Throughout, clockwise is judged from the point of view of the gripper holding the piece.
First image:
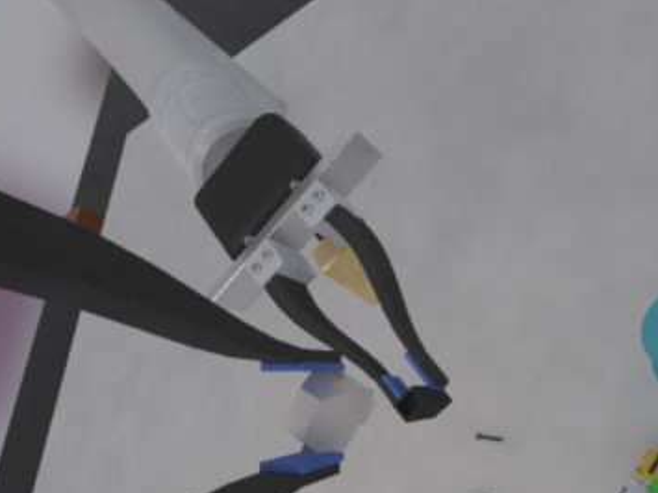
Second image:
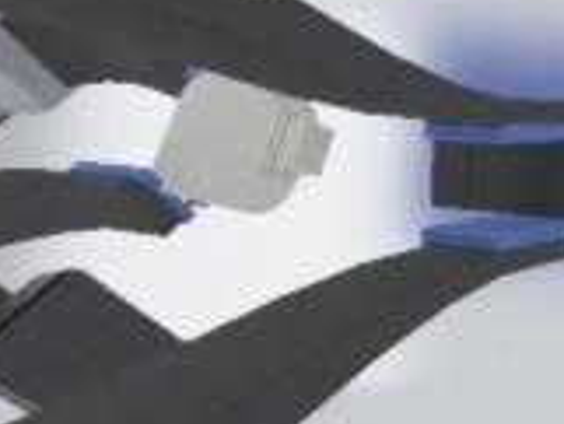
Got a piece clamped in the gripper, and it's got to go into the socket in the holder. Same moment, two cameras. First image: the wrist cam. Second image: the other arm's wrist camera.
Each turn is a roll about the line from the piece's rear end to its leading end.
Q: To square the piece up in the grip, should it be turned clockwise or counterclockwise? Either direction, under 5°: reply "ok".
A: counterclockwise
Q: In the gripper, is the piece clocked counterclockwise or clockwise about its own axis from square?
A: clockwise
